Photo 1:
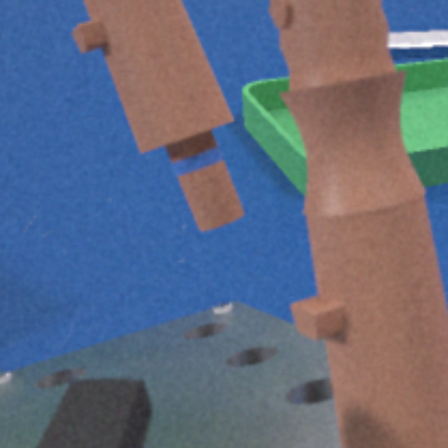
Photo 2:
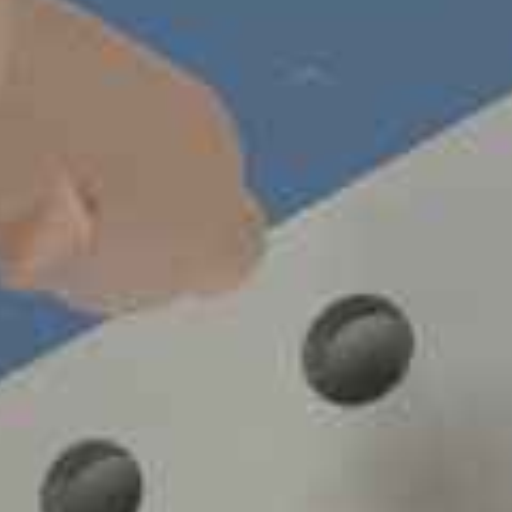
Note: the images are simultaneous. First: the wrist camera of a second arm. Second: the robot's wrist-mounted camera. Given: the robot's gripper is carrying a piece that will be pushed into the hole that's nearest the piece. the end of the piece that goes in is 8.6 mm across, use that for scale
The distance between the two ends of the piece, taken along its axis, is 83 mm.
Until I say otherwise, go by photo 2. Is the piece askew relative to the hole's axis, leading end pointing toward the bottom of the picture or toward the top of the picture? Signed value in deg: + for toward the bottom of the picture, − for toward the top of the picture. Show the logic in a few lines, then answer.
Leading end at (213, 241)
30 mm back along its center line: (33, 134)
If it were straight, that would be at (37, 61)
The difference has a component of 69.9 px toward the bottom of the picture
At about 15.23 px/mm, that's 69.9 / 15.23 = 4.6 mm
Its rear end leans asin(4.6 / 30) = 9° that way, so its leading end points toward the top of the picture
=> -9
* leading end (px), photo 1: (222, 222)
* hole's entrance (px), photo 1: (252, 356)
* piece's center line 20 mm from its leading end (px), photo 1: (178, 114)
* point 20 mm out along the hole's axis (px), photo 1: (227, 252)
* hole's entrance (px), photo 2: (356, 350)
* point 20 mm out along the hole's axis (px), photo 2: (275, 263)
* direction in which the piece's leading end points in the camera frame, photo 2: [0.39, 0.01, 0.92]
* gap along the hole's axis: 25.0 mm
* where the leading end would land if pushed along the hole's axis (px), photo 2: (322, 352)
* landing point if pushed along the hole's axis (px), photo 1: (252, 351)
